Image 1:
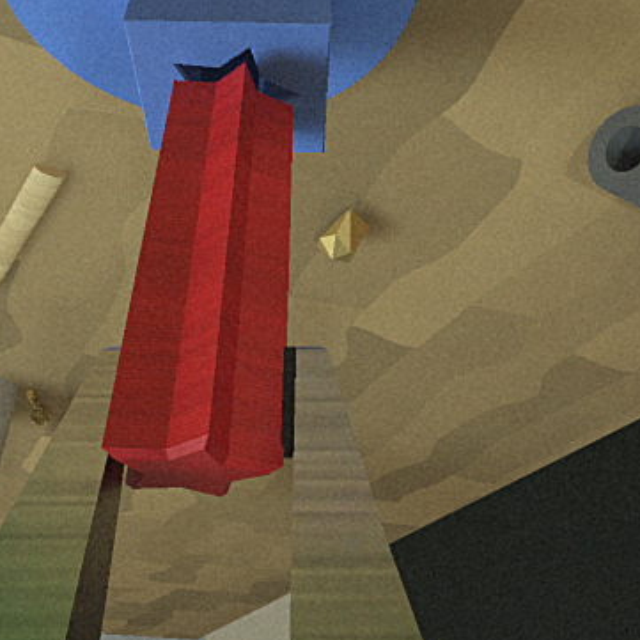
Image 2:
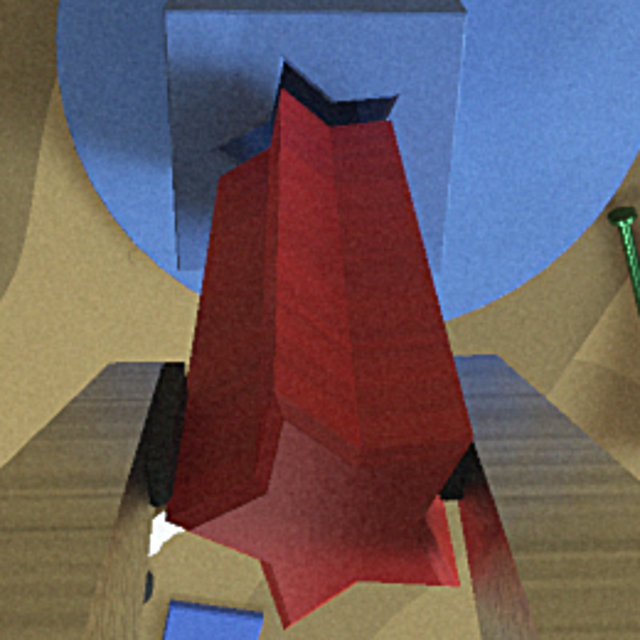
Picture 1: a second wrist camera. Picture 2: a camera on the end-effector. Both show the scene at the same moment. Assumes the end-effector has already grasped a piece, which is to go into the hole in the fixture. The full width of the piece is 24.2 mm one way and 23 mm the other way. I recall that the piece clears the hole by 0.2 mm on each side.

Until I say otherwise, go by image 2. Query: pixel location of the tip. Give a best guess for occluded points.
x=313, y=171
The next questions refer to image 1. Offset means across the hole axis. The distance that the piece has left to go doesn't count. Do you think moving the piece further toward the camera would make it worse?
Yes
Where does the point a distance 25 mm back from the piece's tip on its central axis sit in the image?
x=219, y=204
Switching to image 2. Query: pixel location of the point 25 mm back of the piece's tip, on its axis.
x=317, y=256
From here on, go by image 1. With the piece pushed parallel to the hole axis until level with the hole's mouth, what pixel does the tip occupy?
x=232, y=89
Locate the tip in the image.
x=230, y=102
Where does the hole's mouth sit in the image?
x=233, y=93
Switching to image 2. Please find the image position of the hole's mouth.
x=312, y=151
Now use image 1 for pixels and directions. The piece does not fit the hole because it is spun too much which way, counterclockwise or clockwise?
counterclockwise
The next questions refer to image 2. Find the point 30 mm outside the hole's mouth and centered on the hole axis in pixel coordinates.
x=317, y=250
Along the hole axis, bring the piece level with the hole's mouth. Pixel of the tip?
x=312, y=161
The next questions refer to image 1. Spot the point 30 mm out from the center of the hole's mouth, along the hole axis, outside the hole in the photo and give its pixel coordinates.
x=219, y=213
